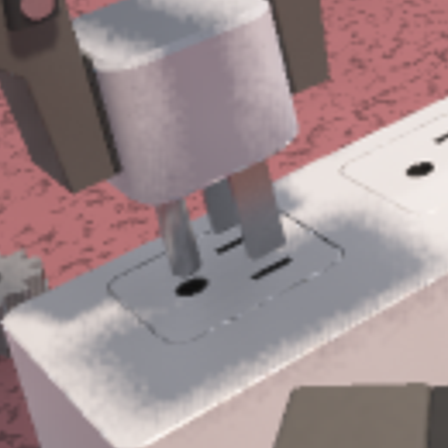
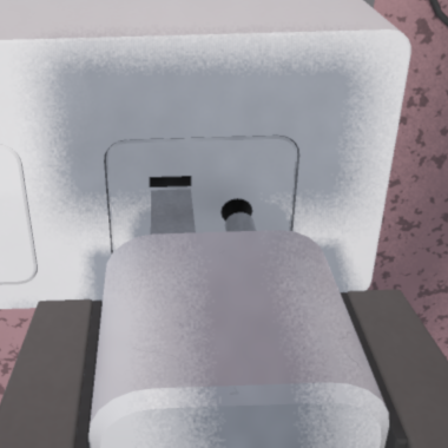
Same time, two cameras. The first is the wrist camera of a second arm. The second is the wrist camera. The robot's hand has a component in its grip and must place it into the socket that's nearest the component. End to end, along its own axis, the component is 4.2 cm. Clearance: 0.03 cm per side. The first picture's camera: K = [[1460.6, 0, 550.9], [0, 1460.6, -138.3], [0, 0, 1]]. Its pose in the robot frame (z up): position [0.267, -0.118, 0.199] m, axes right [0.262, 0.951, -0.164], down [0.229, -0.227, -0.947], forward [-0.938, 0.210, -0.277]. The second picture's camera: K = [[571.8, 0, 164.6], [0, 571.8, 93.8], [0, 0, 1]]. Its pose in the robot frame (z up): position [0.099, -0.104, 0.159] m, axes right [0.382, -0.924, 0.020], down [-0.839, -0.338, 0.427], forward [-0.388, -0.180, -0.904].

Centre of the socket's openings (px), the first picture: (225, 270)
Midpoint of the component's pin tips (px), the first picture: (220, 253)
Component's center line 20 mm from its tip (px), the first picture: (192, 142)
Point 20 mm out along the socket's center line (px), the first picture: (196, 159)
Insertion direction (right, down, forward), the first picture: [0.16, 0.95, 0.28]
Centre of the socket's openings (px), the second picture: (201, 212)
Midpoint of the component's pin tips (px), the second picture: (203, 223)
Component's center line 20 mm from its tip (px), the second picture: (215, 319)
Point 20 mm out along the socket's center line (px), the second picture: (213, 303)
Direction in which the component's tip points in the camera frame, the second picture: [-0.02, -0.42, 0.91]
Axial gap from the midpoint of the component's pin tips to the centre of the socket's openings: 3.0 mm
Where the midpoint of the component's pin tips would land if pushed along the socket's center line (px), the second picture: (201, 212)
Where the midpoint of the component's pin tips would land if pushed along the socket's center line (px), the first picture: (225, 270)
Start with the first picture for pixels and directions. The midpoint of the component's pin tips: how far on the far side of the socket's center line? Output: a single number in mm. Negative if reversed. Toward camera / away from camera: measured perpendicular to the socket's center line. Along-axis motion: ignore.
0.0
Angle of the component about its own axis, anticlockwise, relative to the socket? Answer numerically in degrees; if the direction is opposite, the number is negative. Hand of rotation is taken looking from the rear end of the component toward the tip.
0
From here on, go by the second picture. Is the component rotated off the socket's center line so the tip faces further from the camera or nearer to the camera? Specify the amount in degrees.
0°
